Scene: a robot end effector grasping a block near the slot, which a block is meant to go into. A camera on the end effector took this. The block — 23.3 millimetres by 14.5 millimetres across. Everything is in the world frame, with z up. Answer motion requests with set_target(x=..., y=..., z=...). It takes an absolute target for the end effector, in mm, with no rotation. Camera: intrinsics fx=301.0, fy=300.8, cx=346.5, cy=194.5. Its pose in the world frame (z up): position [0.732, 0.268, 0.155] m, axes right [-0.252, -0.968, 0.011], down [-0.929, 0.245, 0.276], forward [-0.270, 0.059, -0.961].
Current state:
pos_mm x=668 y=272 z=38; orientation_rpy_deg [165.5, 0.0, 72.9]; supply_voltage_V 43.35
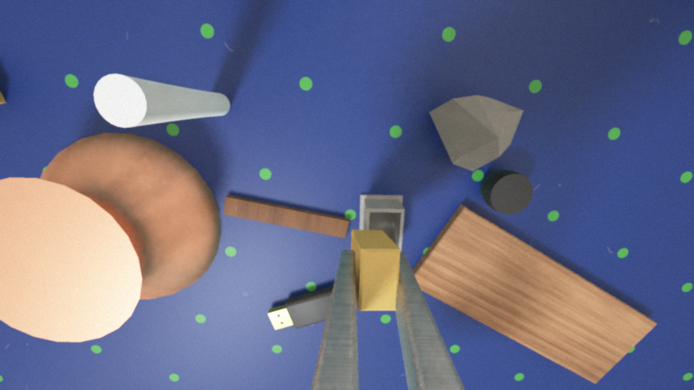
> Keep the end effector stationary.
set_target(x=668, y=272, z=38)
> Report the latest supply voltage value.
43.35 V
